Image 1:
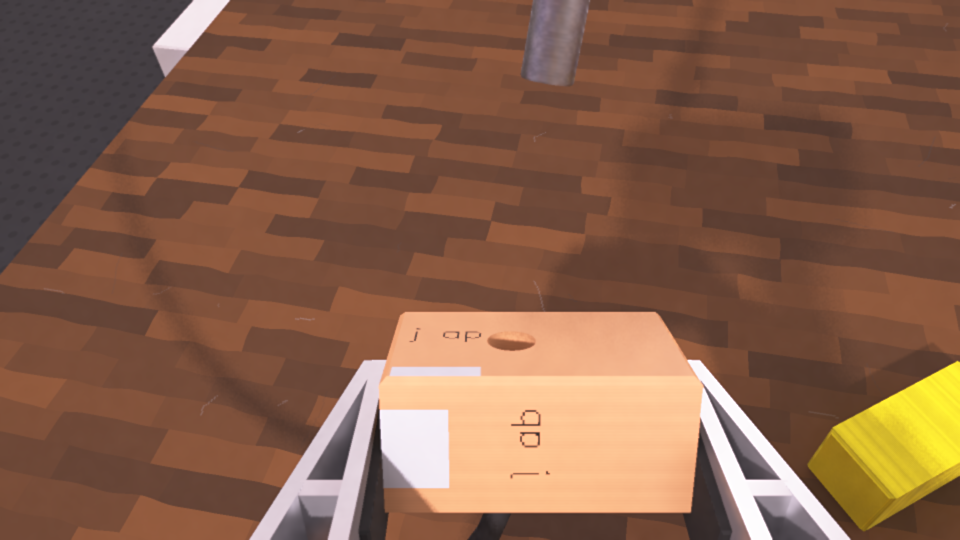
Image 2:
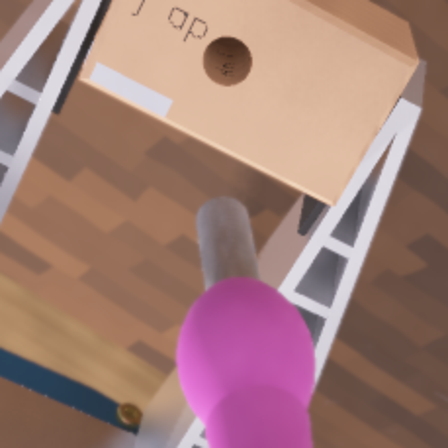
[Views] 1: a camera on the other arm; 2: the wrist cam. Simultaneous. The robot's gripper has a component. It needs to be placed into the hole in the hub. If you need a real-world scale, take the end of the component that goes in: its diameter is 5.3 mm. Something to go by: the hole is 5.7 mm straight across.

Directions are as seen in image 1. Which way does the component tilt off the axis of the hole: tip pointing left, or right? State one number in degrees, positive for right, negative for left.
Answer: -9

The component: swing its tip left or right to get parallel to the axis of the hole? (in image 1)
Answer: Right

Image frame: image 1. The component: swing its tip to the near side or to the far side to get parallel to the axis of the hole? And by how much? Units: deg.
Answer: 3° to the near side

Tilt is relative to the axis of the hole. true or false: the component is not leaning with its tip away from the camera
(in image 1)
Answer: false

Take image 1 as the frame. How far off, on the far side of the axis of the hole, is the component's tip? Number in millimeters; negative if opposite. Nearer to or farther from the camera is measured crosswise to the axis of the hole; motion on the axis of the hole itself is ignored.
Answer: -5

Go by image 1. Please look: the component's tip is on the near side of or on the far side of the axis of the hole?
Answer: Near side
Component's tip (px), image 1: (546, 81)
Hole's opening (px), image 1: (511, 340)
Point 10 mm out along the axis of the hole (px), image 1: (512, 259)
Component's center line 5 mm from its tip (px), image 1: (556, 27)
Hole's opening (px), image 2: (227, 61)
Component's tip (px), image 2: (222, 219)
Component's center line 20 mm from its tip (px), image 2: (241, 335)
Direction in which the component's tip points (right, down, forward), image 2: [-0.12, -0.66, 0.74]
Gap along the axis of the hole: 30 mm
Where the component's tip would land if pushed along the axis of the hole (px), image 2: (228, 114)
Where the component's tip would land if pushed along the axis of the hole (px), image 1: (539, 360)

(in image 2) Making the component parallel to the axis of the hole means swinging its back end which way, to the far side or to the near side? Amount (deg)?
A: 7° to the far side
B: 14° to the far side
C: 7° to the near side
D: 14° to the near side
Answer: C

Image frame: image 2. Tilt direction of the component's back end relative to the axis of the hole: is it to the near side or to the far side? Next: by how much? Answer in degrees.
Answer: 7° to the far side

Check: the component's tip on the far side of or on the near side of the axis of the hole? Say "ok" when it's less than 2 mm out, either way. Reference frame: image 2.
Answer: Far side

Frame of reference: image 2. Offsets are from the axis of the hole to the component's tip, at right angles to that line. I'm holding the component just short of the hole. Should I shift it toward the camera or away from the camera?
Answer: I should shift it toward the camera.
